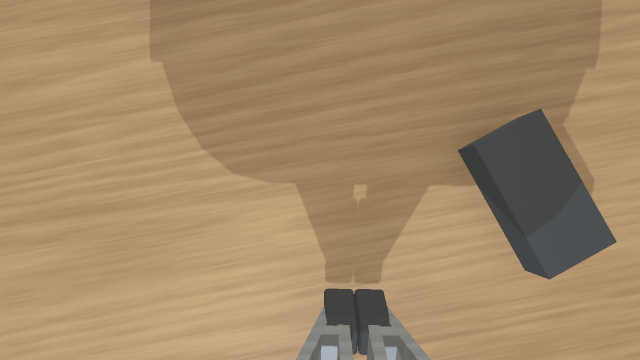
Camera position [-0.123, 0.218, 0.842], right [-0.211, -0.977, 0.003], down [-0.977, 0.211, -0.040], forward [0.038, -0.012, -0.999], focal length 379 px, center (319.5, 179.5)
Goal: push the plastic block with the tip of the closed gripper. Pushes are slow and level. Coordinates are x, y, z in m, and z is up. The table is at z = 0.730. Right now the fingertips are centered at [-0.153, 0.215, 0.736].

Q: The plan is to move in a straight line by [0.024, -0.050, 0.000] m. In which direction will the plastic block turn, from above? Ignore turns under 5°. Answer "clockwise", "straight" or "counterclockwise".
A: clockwise
